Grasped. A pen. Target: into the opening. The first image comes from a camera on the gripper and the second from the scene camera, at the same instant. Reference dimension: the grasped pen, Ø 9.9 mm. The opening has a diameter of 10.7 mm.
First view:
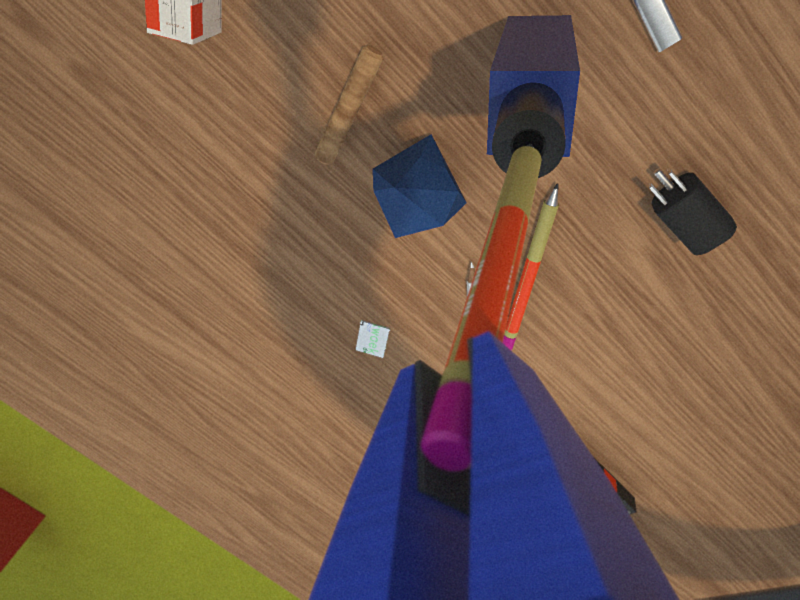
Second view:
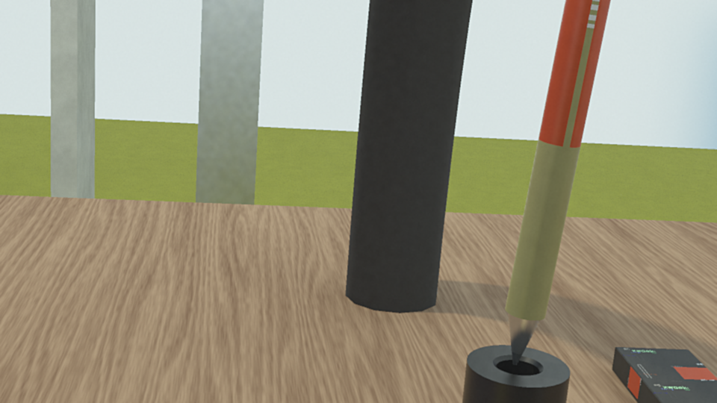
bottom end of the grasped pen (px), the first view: [530, 144]
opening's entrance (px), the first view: [528, 146]
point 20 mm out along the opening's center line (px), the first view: [526, 167]
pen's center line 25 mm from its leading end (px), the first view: [522, 174]
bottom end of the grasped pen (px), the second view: [514, 364]
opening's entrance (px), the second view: [518, 365]
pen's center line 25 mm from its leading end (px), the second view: [533, 269]
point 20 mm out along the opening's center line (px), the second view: [527, 288]
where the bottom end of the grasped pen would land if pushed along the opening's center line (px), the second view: [514, 364]
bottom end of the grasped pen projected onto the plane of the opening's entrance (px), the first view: [530, 144]
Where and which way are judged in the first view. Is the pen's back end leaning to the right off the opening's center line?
no
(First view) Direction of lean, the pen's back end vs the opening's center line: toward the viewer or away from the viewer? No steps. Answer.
away
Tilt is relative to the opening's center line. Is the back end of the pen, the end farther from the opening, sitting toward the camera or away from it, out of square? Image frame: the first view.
Away from it
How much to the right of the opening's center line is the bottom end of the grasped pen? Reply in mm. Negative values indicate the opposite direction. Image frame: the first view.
+0.7
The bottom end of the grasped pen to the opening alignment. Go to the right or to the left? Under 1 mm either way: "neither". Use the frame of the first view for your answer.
neither
